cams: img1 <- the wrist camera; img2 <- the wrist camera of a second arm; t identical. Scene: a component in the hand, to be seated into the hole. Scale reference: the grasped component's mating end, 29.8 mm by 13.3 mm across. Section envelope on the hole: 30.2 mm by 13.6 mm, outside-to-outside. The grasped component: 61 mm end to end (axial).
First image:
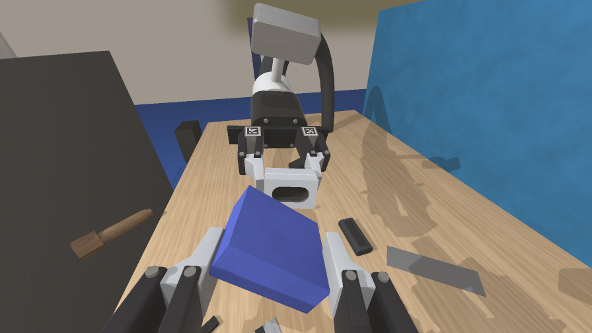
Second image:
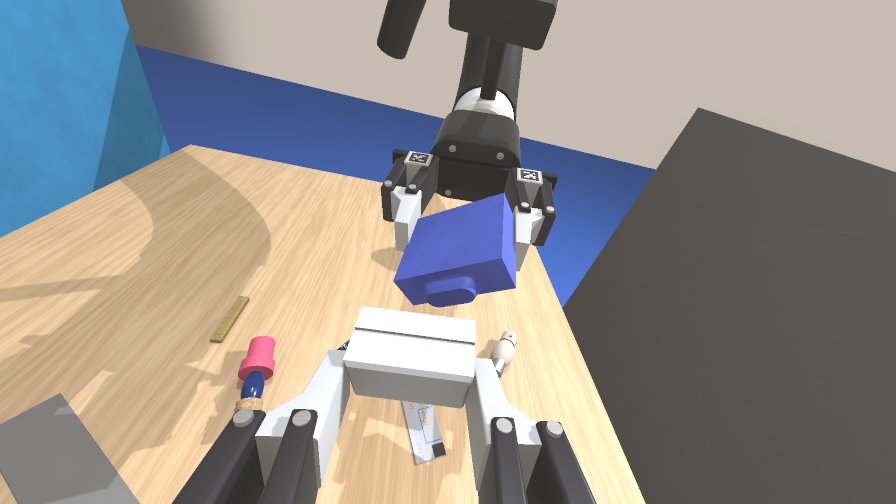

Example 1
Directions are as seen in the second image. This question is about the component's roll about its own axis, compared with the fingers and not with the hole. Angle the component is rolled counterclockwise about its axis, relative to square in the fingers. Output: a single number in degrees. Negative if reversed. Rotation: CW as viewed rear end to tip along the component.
-30
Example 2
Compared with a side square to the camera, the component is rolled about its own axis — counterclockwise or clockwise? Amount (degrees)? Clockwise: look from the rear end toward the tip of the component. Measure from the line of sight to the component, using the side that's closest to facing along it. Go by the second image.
clockwise, 32 degrees
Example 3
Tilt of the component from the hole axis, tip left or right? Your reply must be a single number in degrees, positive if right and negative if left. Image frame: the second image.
-3
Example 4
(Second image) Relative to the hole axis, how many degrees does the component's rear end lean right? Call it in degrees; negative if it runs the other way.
+3
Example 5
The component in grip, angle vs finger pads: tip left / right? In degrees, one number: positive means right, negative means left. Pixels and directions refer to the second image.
0
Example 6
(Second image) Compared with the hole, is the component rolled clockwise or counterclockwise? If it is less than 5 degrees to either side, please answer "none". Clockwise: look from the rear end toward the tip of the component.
clockwise
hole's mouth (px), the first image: (290, 194)
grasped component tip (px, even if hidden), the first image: (277, 208)
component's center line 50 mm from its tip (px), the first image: (273, 264)
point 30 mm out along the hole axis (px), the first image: (293, 217)
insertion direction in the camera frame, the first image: [-0.10, -0.42, 0.90]
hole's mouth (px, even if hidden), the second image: (418, 332)
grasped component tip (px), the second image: (449, 298)
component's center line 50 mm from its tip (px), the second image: (462, 231)
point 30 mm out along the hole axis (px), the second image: (428, 279)
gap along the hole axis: 19.7 mm
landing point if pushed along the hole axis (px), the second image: (445, 335)
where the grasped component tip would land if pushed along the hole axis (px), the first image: (276, 194)
